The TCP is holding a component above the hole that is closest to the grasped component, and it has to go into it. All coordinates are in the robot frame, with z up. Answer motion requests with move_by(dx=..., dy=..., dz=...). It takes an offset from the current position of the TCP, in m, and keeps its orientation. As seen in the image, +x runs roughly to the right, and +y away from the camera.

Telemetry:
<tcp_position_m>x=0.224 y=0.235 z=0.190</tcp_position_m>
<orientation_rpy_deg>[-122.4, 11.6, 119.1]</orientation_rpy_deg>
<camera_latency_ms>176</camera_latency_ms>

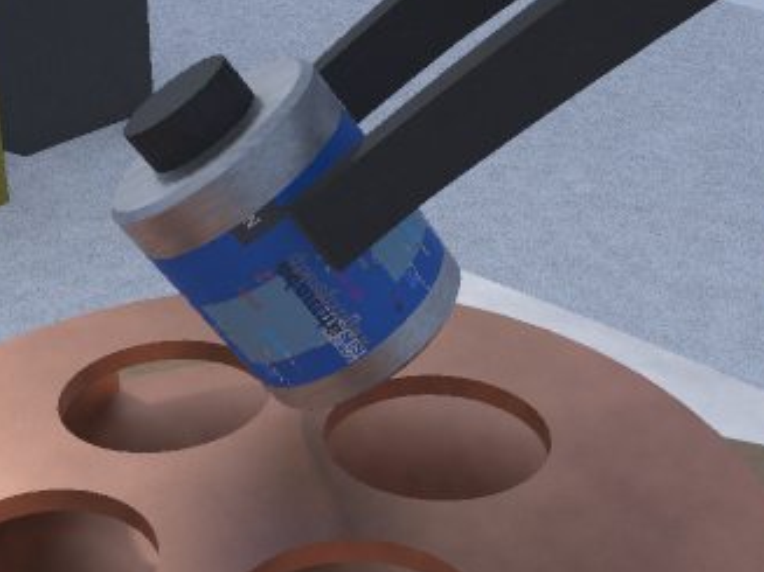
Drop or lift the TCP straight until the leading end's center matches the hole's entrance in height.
move_by(dx=0.000, dy=0.000, dz=-0.024)
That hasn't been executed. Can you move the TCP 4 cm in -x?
move_by(dx=-0.040, dy=0.000, dz=0.000)
